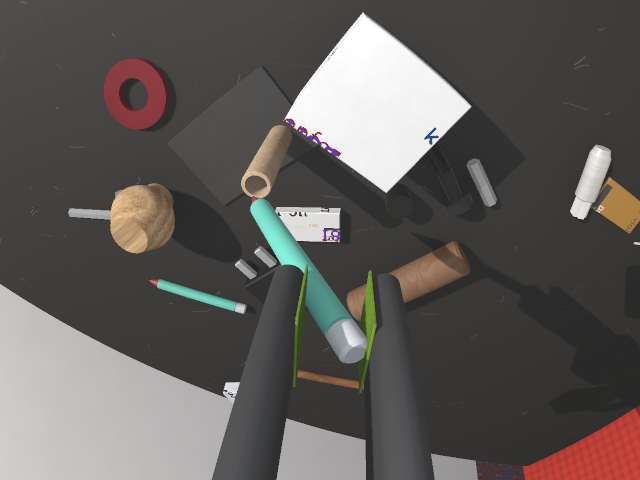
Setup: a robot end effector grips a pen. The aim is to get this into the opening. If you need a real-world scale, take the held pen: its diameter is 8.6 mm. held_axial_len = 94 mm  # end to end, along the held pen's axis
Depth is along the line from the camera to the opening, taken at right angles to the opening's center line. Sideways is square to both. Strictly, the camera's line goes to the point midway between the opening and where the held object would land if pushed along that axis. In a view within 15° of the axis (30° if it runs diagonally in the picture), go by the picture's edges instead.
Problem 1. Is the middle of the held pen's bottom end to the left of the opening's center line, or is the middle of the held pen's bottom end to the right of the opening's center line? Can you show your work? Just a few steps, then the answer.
Leading end at (253, 197), opening at (255, 185)
Gap along the axis ≈ 10.6 mm
Pushed straight in, it lands at (258, 185)
Its miss has a component of 2.4 px to the right
Scale that way ≈ 2.15 px/mm
Offset = 2.4 / 2.15 = 1.1 mm
So: Right
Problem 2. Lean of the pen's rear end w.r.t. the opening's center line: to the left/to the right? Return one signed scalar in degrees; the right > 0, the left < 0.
23
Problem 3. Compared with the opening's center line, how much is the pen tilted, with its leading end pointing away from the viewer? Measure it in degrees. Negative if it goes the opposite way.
18
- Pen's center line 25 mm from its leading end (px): (270, 223)
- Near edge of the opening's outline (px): (260, 176)
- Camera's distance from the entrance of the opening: 17.1 cm
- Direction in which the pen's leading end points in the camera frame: [-0.42, -0.50, 0.76]
